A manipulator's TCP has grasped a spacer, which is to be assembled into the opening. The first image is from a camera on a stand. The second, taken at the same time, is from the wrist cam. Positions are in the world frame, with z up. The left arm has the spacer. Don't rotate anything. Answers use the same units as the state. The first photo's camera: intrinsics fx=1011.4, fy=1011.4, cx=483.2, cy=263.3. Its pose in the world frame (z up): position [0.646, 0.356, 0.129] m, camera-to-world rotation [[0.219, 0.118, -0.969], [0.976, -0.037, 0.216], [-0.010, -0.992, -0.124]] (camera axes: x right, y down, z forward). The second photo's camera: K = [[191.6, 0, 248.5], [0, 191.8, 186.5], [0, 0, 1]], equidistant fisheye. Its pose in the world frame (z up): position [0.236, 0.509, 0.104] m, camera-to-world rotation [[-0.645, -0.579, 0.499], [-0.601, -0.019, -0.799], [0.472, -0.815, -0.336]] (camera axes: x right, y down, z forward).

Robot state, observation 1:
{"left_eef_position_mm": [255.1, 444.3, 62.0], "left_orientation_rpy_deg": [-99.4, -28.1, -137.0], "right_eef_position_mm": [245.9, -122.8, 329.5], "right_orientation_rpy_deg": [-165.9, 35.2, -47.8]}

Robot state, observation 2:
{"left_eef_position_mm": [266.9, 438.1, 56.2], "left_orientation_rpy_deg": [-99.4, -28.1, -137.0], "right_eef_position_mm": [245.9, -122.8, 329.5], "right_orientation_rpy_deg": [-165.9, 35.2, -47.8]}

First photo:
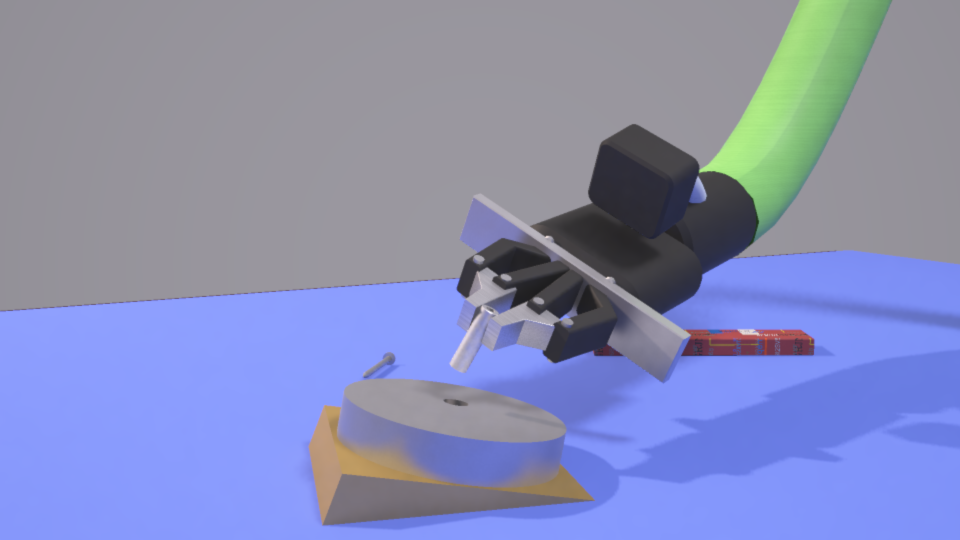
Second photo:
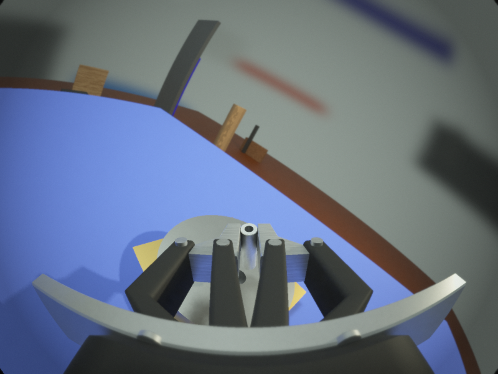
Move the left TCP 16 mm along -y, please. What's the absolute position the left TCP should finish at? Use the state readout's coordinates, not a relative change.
[266.9, 422.1, 56.2]
